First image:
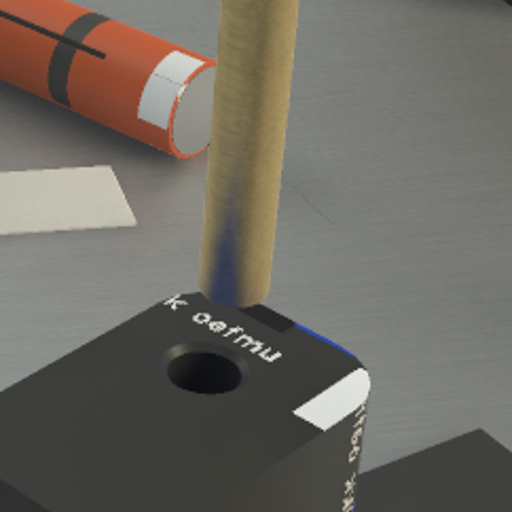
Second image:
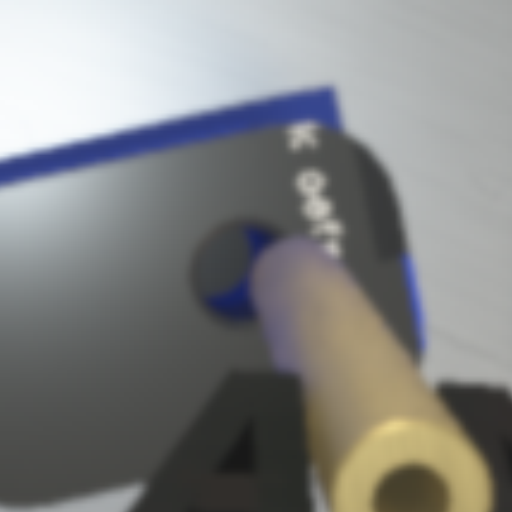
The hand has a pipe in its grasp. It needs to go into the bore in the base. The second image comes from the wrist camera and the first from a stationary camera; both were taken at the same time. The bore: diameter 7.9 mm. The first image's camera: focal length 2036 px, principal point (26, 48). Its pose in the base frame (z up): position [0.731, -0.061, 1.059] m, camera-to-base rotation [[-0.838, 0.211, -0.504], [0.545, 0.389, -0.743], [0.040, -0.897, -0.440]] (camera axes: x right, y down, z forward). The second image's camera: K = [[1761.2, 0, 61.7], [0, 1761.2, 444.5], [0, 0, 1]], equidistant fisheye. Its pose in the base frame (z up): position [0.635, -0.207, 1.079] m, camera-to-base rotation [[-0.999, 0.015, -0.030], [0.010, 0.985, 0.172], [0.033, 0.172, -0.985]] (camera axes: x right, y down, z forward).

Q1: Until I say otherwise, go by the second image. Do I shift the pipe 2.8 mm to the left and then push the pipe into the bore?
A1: Not yet. Tilt the pipe's tail end 4 deg to the right and 5 deg toward the top of the picture, pivoting on its leading end. Then make that move, and push it straight in.
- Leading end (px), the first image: (233, 284)
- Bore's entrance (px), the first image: (204, 367)
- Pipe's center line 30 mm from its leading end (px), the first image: (256, 38)
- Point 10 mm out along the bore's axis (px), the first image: (212, 286)
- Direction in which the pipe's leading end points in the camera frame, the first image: [-0.02, 0.84, 0.54]
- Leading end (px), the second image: (298, 284)
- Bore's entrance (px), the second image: (246, 274)
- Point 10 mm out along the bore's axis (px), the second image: (263, 284)
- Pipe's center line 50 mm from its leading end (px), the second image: (384, 449)
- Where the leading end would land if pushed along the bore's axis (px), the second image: (279, 275)
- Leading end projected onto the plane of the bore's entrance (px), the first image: (226, 360)

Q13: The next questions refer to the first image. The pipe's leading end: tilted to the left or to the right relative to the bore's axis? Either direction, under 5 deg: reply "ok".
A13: ok
